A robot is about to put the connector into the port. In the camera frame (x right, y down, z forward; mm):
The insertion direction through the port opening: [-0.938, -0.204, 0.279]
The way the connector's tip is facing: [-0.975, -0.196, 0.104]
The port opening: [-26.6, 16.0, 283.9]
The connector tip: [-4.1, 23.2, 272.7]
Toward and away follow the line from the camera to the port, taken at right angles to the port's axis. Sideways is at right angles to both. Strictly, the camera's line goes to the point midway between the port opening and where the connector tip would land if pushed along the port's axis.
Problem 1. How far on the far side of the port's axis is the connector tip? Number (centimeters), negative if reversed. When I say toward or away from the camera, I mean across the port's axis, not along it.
-0.4
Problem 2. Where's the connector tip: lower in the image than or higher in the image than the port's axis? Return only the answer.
Lower
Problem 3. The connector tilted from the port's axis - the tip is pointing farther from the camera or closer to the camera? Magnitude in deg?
10.1° closer
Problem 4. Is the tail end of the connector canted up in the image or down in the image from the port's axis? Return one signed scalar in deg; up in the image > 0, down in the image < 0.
1.7
